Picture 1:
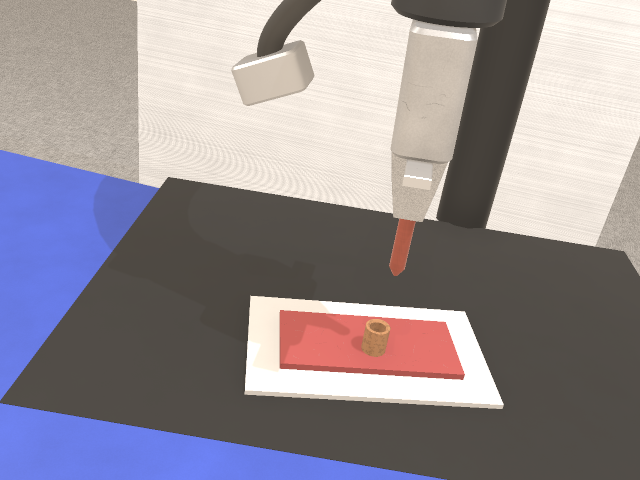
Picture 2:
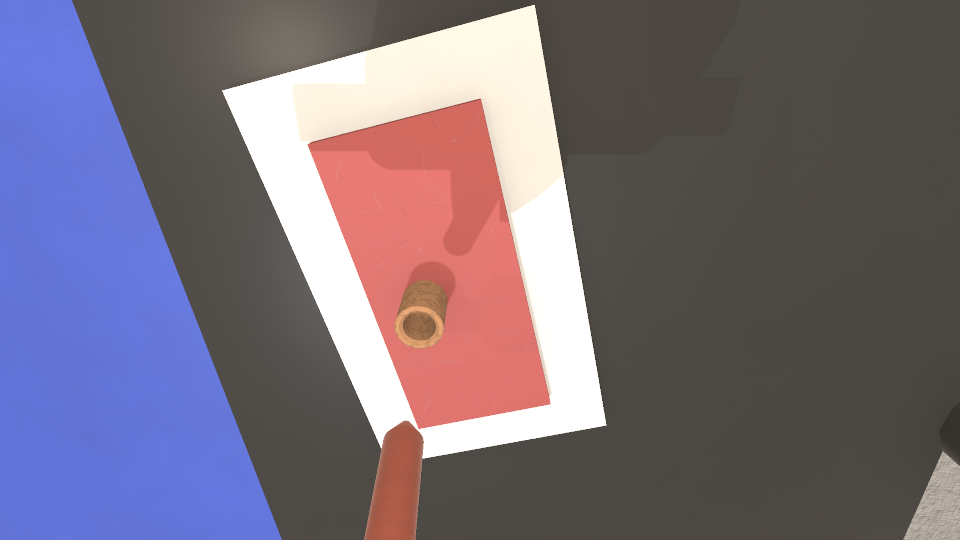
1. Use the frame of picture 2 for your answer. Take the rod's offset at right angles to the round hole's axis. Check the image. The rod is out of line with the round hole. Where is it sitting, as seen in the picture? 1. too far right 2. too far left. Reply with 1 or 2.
1
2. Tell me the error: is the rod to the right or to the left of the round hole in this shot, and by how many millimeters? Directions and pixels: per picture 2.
To the right, 2 millimeters
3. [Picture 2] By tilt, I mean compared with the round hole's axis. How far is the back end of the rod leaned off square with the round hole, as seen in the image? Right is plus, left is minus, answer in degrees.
2°
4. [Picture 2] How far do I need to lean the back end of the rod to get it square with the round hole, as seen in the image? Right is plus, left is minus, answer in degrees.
-2°
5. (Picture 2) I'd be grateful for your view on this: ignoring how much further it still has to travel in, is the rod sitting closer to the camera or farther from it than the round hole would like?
farther
